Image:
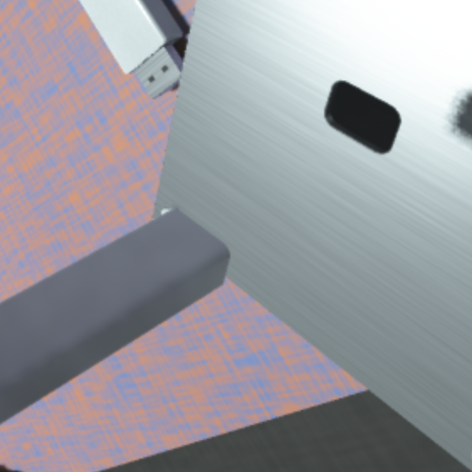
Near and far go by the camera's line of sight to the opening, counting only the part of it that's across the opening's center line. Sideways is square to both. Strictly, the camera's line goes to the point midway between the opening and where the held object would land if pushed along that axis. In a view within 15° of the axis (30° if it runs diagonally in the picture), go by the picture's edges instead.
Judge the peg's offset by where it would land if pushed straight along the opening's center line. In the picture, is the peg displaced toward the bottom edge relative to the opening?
Yes
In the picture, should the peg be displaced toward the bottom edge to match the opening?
No
